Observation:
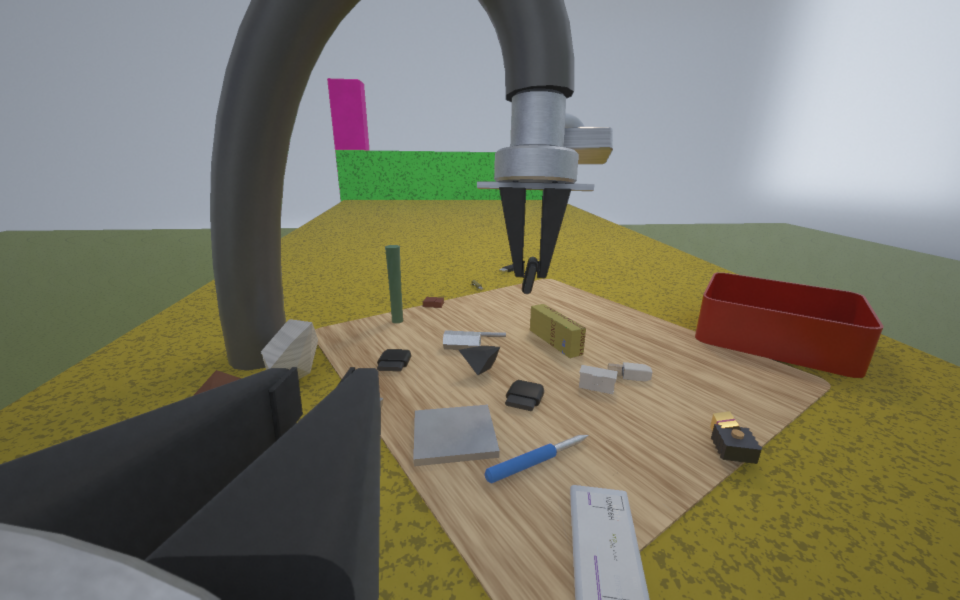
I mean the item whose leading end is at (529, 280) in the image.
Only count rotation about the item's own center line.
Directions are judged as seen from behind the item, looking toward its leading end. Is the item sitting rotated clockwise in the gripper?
no
